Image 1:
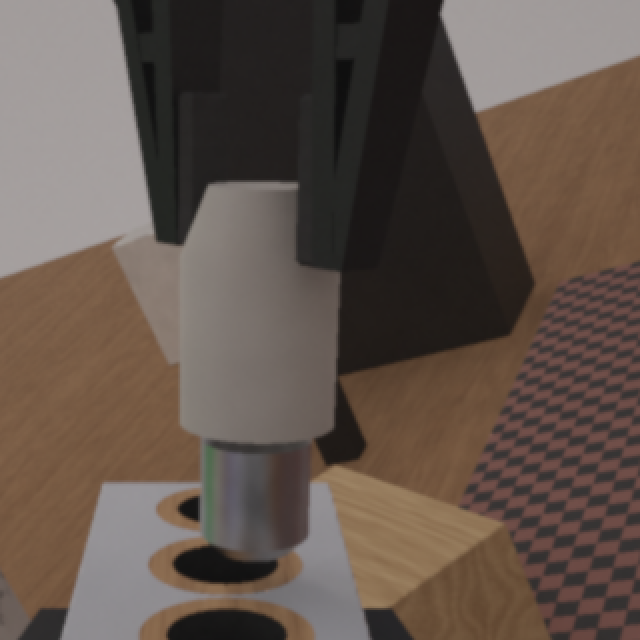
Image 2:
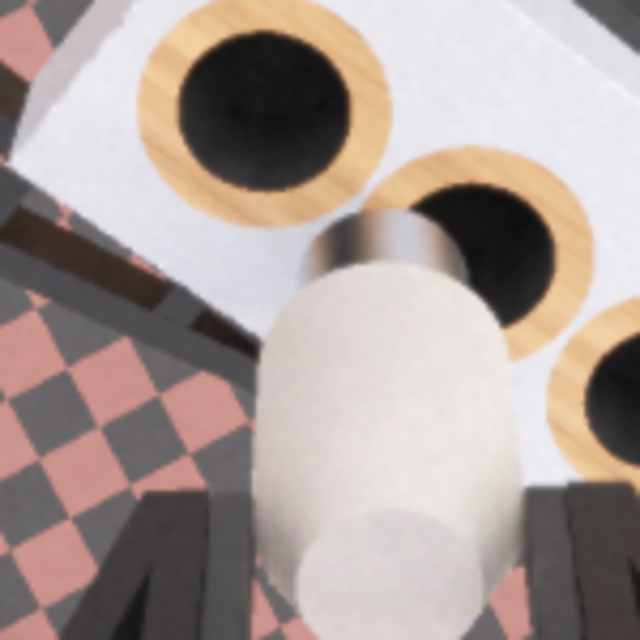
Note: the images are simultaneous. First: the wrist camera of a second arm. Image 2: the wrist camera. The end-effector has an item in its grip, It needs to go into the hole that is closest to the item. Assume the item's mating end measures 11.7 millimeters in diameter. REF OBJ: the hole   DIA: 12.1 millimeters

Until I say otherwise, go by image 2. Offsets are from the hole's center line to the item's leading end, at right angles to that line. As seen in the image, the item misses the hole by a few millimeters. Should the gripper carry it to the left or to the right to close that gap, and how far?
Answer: To the right, 6 mm
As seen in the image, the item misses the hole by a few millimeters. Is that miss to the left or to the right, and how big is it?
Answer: To the left, 6 mm
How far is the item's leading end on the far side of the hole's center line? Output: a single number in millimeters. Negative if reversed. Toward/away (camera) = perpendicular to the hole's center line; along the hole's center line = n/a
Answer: -1
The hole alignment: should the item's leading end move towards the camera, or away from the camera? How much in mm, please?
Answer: away, 1 mm
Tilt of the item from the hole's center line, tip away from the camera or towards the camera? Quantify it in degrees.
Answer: towards, 1.1°
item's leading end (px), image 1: [254, 547]
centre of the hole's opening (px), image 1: [225, 563]
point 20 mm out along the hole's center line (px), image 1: [225, 392]
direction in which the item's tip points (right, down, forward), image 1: [-0.01, 0.95, 0.31]
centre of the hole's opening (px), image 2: [471, 260]
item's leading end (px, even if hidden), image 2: [382, 273]
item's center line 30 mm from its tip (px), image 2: [387, 509]
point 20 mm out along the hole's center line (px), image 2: [481, 398]
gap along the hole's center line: 4 mm
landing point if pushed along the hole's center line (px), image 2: [381, 246]
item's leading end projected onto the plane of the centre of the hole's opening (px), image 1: [253, 583]
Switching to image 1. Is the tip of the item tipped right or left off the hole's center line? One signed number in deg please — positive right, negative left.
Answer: -0.5
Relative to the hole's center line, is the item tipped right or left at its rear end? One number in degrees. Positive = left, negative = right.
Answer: -0.5
